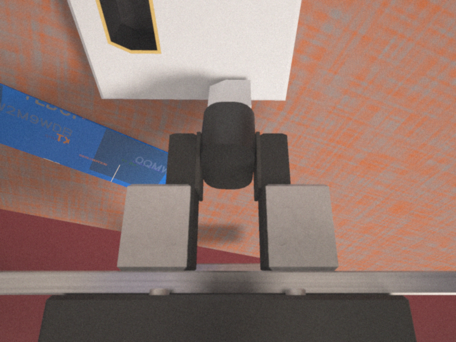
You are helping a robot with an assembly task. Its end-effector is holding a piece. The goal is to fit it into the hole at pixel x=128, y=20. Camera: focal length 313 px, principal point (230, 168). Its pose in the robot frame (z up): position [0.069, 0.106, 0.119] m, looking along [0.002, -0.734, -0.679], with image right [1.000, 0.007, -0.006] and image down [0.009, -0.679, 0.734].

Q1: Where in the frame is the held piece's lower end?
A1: (229, 101)

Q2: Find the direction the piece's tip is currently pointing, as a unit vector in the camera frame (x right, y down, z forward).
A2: [0.02, -0.78, 0.63]

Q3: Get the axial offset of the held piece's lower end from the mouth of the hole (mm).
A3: 0.8 mm

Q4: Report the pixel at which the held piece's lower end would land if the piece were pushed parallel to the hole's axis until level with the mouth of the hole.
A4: (230, 100)

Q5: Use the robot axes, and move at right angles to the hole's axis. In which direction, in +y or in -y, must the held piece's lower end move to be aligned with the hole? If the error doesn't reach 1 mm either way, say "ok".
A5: +y

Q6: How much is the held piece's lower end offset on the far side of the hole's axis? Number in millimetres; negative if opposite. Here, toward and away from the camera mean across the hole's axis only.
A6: 19.4

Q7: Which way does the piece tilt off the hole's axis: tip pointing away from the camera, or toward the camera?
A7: Toward

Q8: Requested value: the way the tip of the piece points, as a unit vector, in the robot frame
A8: [0.01, 0.06, -1.00]

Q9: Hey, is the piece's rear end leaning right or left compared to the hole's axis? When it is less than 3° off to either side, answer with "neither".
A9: neither

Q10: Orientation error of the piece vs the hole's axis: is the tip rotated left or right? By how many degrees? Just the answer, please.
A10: 0°
